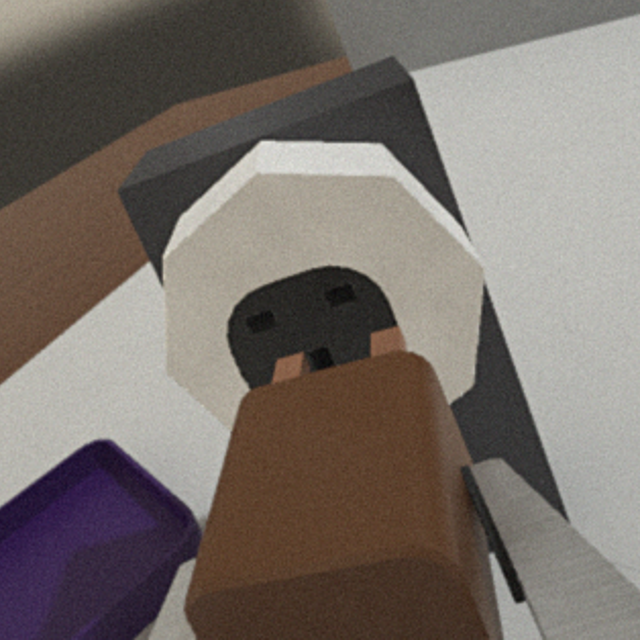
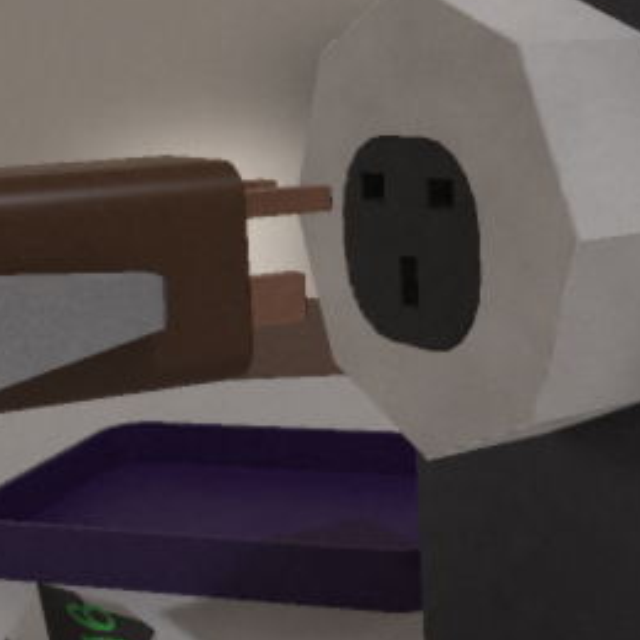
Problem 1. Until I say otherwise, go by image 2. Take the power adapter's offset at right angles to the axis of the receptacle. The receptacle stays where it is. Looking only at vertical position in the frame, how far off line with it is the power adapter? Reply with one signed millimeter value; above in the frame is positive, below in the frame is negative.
+0.9 mm
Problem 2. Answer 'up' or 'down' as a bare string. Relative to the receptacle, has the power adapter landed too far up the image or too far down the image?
up
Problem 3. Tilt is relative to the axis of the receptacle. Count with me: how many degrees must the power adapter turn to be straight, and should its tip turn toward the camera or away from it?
6 degrees, away from the camera.
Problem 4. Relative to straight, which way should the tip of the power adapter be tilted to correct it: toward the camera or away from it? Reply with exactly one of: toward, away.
away
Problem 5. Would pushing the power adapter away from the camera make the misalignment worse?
No
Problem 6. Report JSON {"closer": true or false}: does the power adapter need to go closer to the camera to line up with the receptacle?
{"closer": false}
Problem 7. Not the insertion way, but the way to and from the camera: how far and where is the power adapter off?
10.5 mm too close to the camera
